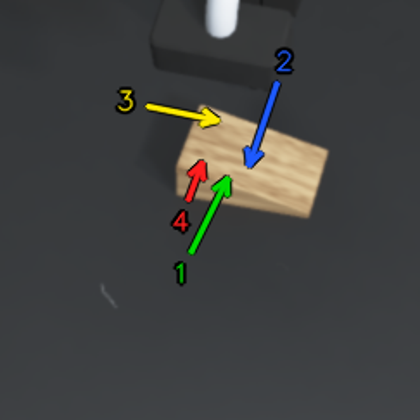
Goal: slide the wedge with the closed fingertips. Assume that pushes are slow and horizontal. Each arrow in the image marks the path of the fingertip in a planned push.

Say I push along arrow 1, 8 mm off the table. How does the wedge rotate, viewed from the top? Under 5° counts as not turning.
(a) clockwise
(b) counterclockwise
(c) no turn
c
